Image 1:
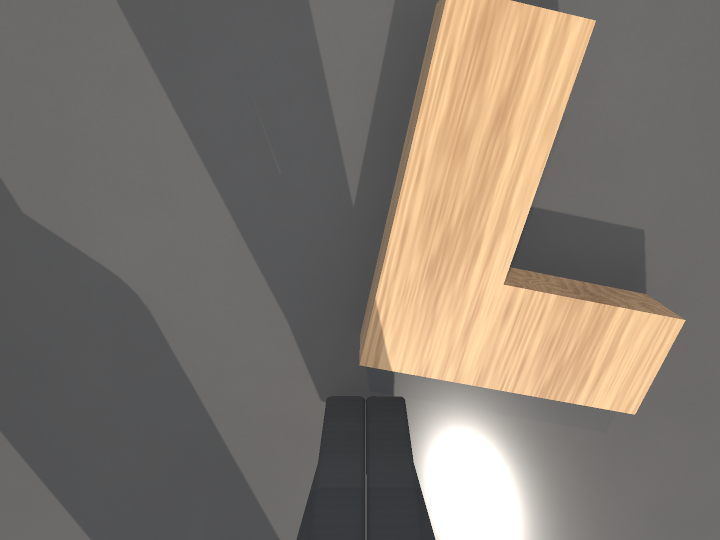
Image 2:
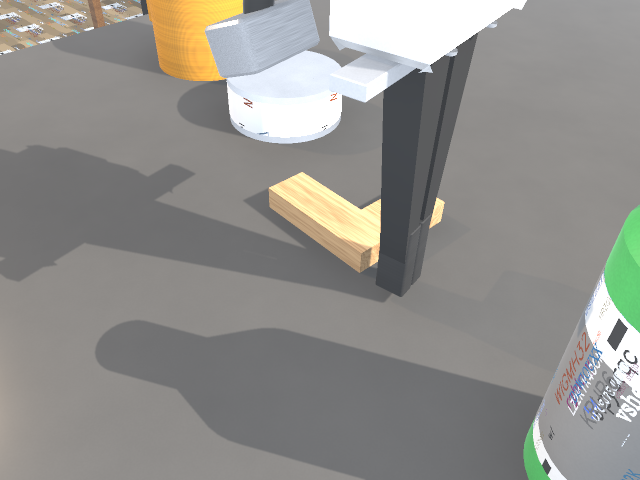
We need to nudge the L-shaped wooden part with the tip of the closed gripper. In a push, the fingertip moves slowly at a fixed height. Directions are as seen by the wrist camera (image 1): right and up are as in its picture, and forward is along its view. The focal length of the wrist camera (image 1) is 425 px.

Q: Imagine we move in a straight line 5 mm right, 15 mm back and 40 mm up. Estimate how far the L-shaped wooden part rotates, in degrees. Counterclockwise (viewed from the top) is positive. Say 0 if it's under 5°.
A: -29
